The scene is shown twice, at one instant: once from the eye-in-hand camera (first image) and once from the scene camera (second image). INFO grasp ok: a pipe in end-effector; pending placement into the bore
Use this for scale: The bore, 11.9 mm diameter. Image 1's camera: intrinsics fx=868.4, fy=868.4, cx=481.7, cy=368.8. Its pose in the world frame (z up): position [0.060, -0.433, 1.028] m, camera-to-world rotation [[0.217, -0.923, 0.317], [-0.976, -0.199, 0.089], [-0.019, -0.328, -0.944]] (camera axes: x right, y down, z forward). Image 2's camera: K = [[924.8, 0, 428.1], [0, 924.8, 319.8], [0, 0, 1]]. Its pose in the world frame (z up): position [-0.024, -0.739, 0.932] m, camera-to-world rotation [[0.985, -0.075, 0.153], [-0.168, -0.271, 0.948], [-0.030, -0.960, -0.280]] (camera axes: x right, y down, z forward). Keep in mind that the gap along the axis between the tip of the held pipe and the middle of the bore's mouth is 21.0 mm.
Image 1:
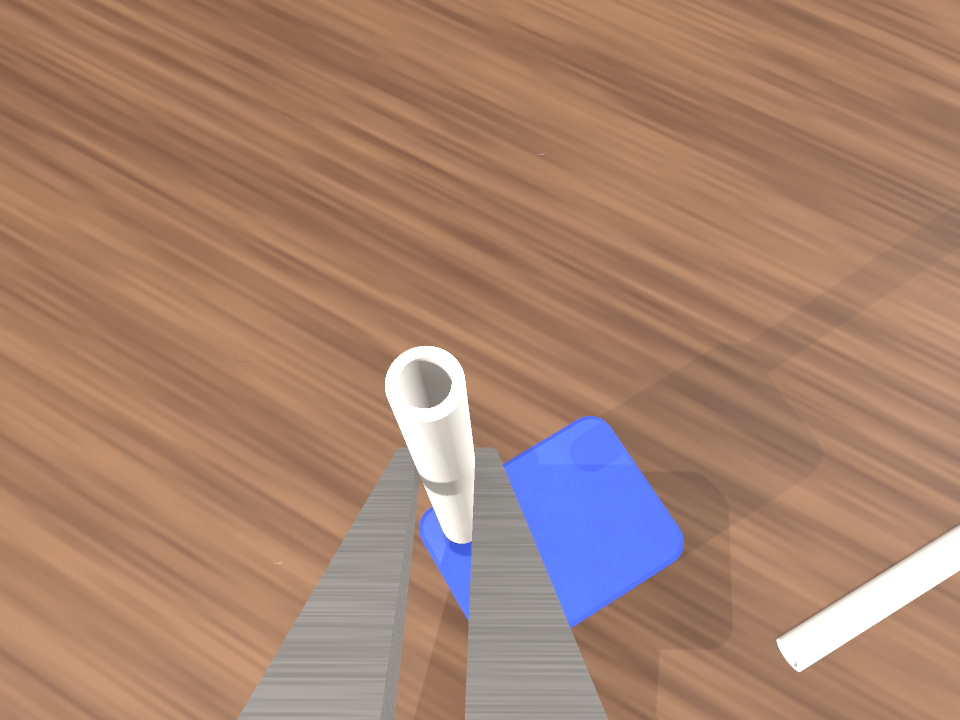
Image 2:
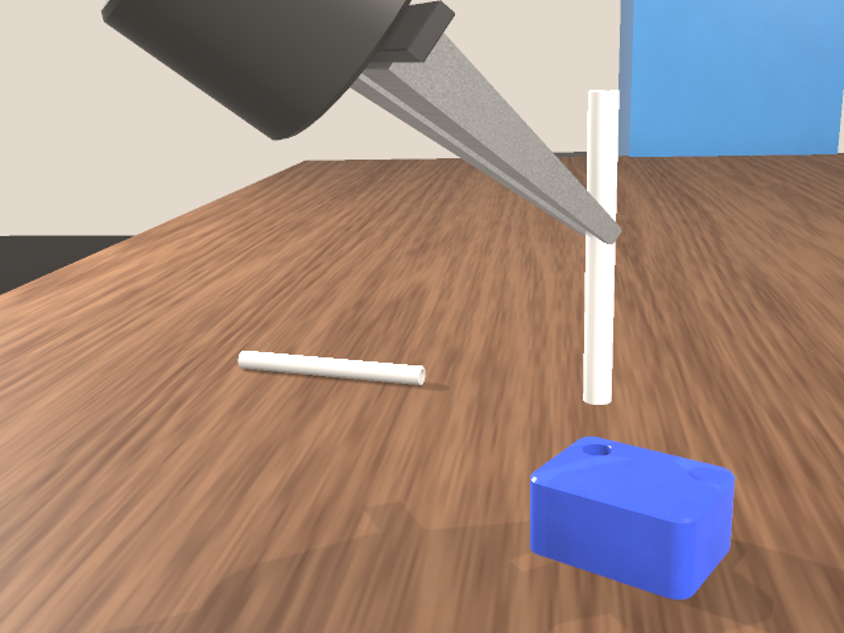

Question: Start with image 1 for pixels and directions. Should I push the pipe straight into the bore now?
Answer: Yes. It's lined up and straight, so push it straight in.
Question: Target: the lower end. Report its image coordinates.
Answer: (462, 522)
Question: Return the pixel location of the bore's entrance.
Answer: (465, 533)
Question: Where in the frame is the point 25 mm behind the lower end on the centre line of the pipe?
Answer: (457, 505)
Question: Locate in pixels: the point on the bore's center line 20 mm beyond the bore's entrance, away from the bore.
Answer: (462, 522)
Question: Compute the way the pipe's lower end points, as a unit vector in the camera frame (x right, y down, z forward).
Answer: [0.02, 0.33, 0.94]
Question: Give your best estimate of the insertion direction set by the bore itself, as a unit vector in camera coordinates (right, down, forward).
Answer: [0.02, 0.33, 0.94]
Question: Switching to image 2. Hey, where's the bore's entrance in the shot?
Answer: (596, 449)
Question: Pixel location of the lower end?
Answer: (597, 399)
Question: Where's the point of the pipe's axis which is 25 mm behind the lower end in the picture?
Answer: (598, 339)
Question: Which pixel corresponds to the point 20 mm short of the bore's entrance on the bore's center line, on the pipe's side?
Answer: (597, 402)
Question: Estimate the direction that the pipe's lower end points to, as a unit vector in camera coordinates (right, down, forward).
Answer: [0.03, 0.96, 0.28]
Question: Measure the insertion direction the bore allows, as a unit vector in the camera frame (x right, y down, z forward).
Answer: [0.03, 0.96, 0.28]
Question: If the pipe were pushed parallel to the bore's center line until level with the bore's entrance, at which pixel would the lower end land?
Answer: (596, 449)
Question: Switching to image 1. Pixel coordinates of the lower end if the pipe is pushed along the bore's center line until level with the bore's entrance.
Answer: (465, 534)
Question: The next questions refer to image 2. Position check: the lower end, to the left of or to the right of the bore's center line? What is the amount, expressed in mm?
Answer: 0 mm
